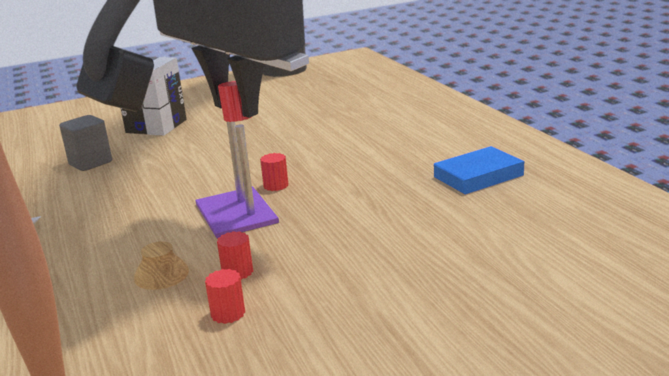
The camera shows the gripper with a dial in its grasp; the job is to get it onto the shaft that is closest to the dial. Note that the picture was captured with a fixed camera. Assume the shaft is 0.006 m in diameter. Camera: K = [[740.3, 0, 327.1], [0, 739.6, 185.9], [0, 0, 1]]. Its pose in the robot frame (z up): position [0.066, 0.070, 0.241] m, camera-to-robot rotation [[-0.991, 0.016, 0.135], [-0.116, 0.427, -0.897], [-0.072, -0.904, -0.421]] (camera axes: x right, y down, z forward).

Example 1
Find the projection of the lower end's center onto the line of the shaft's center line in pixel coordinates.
(238, 118)

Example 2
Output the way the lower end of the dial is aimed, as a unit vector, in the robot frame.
[-0.07, 0.11, -0.99]

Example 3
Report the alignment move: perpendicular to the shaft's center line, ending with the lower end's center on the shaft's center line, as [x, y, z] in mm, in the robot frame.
[-0.3, 1.1, 0.0]

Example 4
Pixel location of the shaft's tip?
(239, 125)

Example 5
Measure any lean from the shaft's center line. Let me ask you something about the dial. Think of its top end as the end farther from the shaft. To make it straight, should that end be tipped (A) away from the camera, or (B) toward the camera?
B

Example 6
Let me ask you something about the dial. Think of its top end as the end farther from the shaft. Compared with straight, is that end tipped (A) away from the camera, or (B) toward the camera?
A

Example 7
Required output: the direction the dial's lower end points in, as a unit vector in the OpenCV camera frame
[0.12, 0.94, 0.31]

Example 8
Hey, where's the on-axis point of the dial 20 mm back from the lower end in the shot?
(233, 89)

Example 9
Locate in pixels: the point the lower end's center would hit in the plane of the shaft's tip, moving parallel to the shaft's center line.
(239, 125)

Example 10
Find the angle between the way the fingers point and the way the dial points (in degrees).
11°

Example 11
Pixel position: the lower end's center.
(238, 118)

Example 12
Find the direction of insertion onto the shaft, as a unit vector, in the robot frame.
[0.00, 0.00, -1.00]
